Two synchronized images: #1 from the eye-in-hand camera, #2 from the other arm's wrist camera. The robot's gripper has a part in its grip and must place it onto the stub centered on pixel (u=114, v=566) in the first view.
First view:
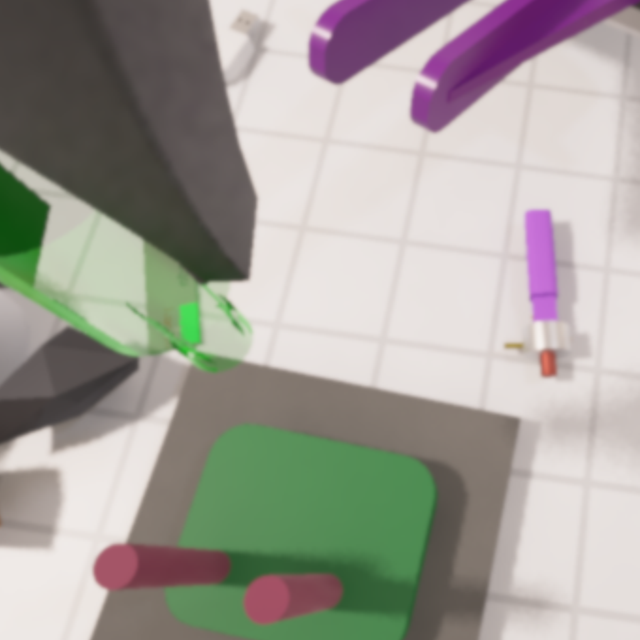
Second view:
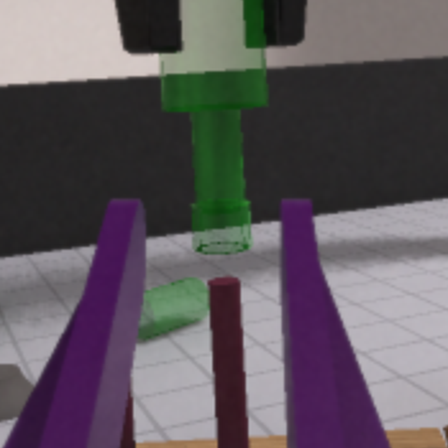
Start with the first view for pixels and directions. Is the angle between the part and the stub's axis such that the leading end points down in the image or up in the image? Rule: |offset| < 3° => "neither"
neither
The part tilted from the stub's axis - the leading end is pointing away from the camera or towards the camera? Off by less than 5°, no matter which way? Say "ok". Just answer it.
ok
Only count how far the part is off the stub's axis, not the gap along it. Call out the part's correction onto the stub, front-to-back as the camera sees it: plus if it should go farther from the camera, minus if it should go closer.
+7 mm
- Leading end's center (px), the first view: (220, 340)
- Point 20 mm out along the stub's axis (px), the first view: (68, 565)
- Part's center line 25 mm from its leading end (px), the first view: (176, 302)
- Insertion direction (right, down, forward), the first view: [-0.02, 0.39, 0.92]
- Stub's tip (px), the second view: (223, 280)
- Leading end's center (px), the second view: (222, 248)
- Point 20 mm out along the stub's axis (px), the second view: (219, 213)
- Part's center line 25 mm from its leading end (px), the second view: (217, 144)
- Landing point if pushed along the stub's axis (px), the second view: (227, 333)
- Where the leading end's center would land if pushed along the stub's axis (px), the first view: (248, 364)
